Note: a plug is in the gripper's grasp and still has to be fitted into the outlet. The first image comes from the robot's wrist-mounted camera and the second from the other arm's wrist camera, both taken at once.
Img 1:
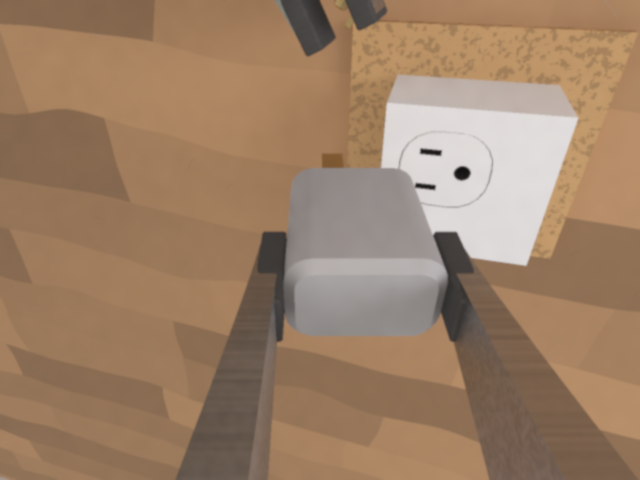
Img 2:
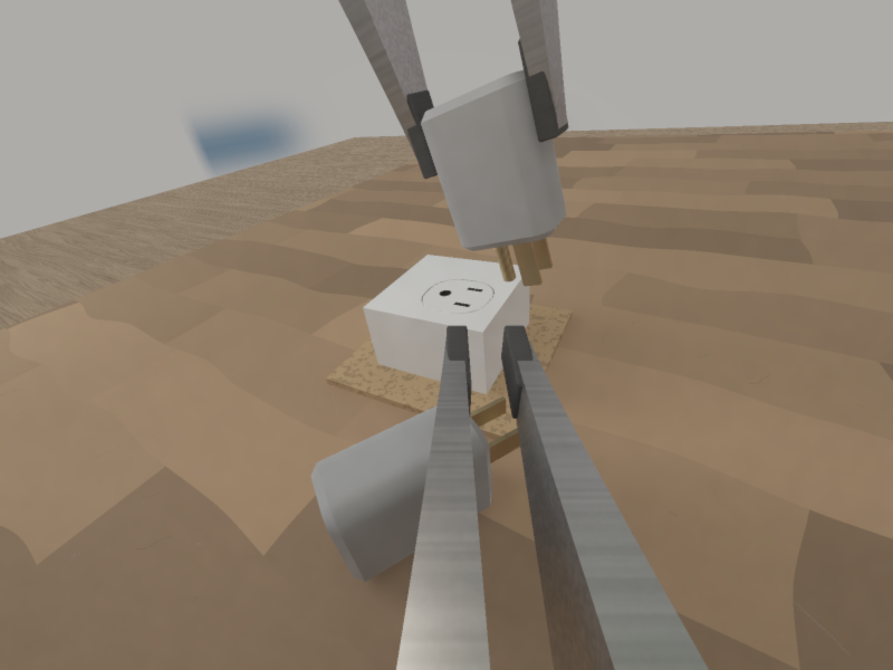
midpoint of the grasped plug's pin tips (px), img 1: (347, 173)
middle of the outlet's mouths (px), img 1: (443, 171)
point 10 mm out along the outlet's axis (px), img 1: (442, 185)
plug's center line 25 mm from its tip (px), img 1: (352, 215)
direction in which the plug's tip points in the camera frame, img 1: [0.00, -0.59, 0.81]
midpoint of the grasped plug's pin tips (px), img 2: (525, 278)
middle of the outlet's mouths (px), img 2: (457, 295)
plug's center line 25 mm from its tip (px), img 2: (507, 210)
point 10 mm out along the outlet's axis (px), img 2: (455, 273)
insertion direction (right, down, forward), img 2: [0.11, 0.81, 0.58]
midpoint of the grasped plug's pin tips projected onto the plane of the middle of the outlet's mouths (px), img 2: (524, 309)
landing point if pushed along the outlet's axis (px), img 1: (355, 155)
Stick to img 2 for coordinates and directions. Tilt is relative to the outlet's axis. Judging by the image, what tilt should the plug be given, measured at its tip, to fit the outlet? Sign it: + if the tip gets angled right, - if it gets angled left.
-14°
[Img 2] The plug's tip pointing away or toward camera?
toward
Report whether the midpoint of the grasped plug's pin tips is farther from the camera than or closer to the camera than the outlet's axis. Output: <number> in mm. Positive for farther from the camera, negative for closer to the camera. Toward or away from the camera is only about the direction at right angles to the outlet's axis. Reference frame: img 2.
-14.3
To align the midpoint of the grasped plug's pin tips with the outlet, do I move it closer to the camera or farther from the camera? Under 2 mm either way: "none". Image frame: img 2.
farther
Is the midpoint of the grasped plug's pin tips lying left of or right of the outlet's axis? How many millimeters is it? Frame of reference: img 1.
30.0 mm left
